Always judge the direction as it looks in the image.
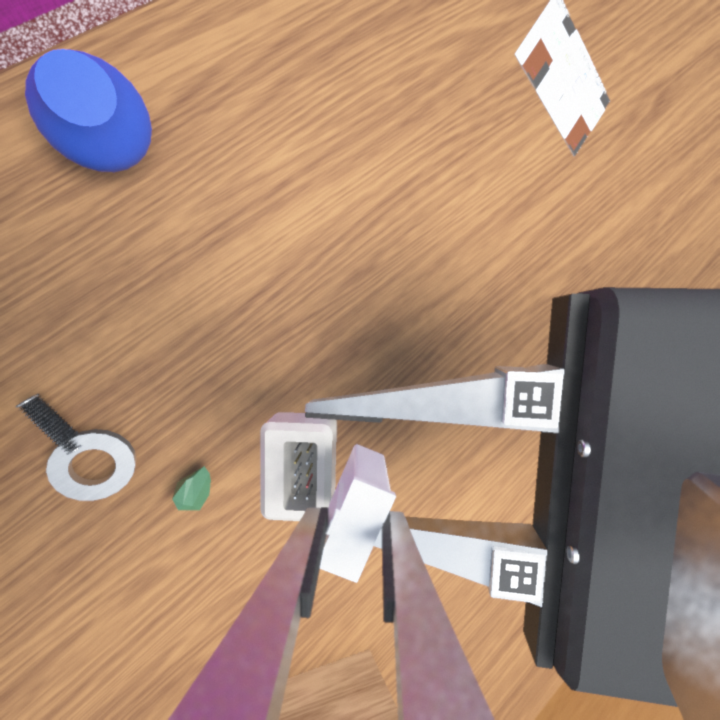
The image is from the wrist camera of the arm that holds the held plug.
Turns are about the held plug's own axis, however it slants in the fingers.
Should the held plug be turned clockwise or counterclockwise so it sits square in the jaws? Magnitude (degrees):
21° counterclockwise
